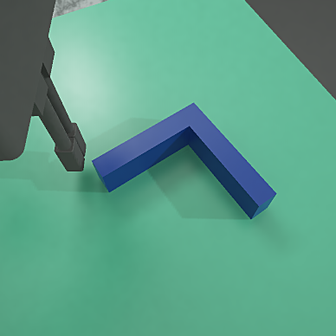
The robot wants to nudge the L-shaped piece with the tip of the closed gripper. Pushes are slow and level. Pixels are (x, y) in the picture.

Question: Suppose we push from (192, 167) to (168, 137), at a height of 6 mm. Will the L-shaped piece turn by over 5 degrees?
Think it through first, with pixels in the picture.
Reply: In the picture, it goes mostly up.
The center of mass is at (186, 156).
The push's line passes through the center of mass.
Pushing up, through the center of mass, slides it with almost no turn.
Answer: No.
